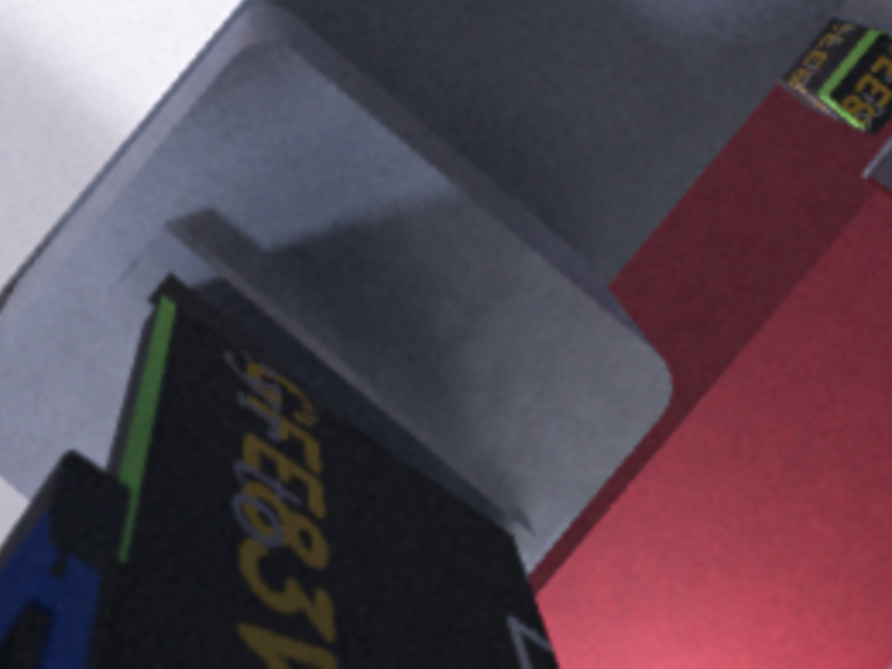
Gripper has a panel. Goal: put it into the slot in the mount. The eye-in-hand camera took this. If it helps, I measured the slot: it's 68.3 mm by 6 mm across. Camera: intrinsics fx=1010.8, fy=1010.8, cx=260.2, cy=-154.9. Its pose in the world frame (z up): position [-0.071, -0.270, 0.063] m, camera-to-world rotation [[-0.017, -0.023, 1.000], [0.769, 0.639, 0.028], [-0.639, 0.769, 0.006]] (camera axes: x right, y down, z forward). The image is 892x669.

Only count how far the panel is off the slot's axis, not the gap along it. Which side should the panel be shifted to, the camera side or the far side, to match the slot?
The camera side, 1 mm.

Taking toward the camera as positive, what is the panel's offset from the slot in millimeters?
-1 mm

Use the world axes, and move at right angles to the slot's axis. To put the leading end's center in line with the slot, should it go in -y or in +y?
-y

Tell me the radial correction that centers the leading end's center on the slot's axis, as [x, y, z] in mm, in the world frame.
[0.0, -1.3, -0.1]

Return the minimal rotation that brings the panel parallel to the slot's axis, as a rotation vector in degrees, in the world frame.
[0, 0, 0]

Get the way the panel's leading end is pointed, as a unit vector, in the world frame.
[1.00, 0.03, 0.00]

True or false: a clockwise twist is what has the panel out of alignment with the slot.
False

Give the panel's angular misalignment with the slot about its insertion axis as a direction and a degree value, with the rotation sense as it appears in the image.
anticlockwise 6 deg
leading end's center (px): [327, 428]
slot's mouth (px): [322, 422]
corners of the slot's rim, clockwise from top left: [170, 271], [498, 545], [474, 574], [146, 300]

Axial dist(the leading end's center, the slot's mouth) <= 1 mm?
yes
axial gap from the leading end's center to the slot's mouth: 0 mm
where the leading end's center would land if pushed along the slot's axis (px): [327, 428]
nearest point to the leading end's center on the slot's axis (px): [322, 423]
